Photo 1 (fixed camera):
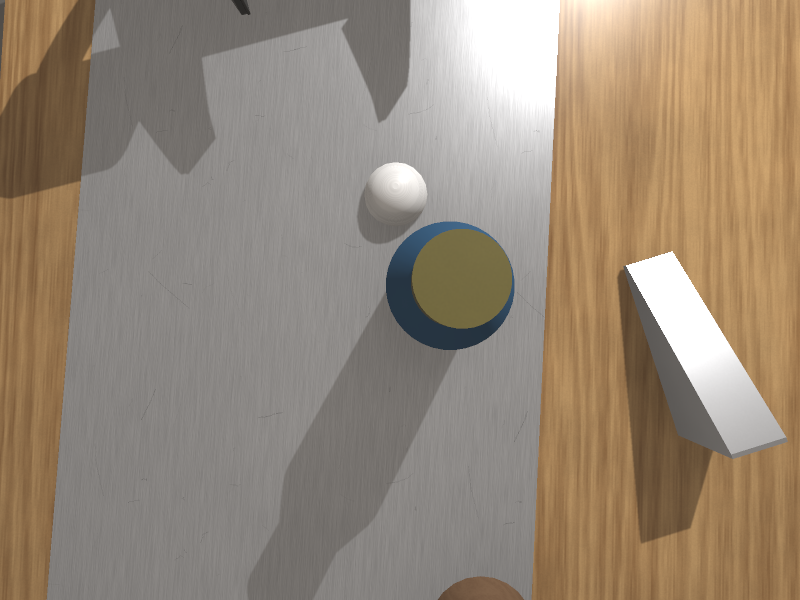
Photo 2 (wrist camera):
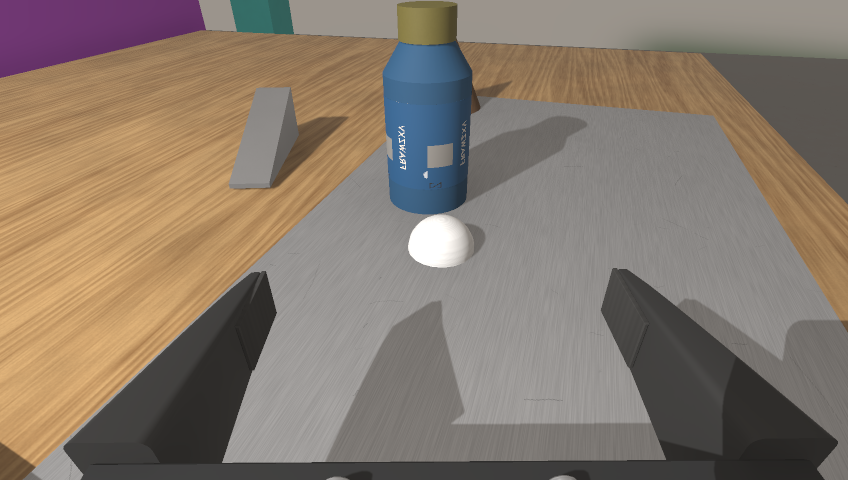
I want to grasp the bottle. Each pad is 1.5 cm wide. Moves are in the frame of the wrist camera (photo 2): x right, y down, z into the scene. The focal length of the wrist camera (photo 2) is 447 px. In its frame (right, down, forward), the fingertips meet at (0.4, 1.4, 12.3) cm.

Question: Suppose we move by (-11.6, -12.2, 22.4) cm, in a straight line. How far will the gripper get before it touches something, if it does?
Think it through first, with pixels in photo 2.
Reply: Path of the gripper's tip: (438, 290) to (280, 100)
Height above the table: 4.3 cm to 2.1 cm
After 12.7 cm, a finger hits the bottle at (424, 146).
Answer: About 12.7 cm

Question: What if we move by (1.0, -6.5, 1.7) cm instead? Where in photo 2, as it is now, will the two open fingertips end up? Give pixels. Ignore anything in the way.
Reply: (323, 78) and (616, 75)

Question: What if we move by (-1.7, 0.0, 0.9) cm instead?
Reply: (225, 288) and (536, 286)

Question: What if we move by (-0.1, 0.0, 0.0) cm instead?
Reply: (267, 292) and (601, 289)

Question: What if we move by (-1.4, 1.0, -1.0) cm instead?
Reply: (202, 338) and (567, 335)

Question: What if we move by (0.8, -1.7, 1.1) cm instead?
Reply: (309, 230) and (617, 227)

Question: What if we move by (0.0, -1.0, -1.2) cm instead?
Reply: (256, 258) and (624, 254)

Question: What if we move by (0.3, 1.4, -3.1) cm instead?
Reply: (237, 376) and (684, 373)
